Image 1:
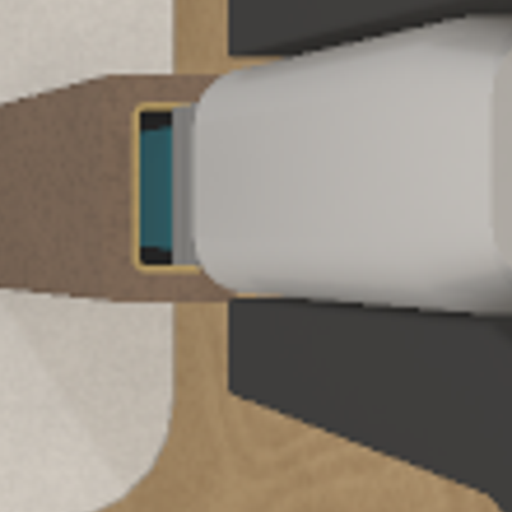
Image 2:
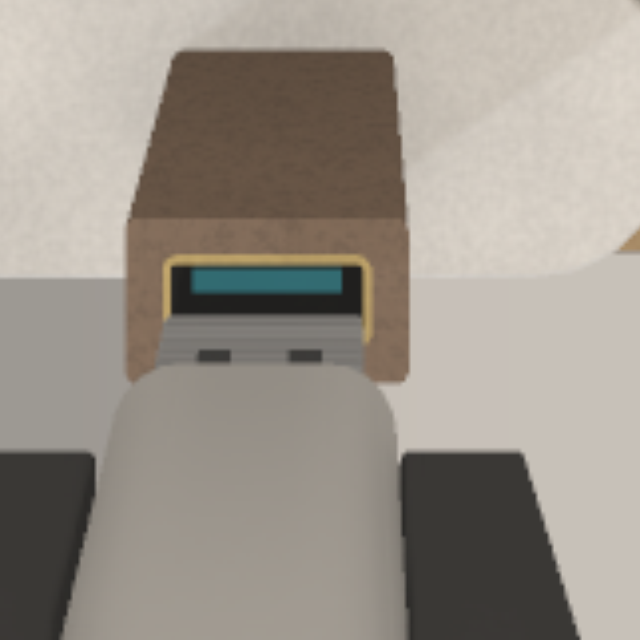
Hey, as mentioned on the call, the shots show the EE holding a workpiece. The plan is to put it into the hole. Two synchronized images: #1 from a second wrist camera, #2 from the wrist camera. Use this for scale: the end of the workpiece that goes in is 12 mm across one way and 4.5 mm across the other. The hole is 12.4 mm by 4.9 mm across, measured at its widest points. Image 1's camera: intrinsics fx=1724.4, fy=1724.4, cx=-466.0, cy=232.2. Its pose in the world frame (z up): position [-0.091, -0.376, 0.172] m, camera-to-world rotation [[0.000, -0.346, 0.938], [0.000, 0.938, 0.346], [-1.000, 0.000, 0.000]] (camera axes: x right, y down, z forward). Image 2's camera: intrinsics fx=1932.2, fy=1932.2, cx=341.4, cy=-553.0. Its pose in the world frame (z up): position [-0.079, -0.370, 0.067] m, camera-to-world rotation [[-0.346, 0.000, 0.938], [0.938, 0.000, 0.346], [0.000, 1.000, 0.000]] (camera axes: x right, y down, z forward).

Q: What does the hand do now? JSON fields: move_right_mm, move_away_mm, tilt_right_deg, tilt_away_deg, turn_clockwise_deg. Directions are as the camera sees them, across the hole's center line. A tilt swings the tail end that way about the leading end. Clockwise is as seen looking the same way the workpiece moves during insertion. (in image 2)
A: {"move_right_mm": -0.1, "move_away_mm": -0.1, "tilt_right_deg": 0, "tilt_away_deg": 0, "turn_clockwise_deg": 0}

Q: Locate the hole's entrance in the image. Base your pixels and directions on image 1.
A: [169, 187]

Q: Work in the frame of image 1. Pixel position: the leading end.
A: [199, 186]

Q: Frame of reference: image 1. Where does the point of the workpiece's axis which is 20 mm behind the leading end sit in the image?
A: [320, 177]

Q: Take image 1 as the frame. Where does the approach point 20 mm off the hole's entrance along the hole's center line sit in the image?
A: [278, 179]

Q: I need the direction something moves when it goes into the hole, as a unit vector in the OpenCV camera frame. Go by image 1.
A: [0.00, 0.00, 1.00]

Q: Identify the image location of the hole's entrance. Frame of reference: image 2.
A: [266, 301]

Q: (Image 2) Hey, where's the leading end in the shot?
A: [263, 351]

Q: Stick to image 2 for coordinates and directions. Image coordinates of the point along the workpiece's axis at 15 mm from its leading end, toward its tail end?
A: [251, 483]

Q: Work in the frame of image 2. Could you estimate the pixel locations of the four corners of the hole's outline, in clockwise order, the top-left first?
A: [170, 263], [363, 263], [363, 339], [170, 339]

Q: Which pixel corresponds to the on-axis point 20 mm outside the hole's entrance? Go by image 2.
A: [252, 465]

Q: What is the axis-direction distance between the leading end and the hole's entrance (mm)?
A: 7 mm

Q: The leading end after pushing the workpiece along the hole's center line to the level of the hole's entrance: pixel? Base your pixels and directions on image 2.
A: [267, 303]

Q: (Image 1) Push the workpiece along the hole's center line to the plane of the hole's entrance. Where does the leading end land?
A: [167, 188]
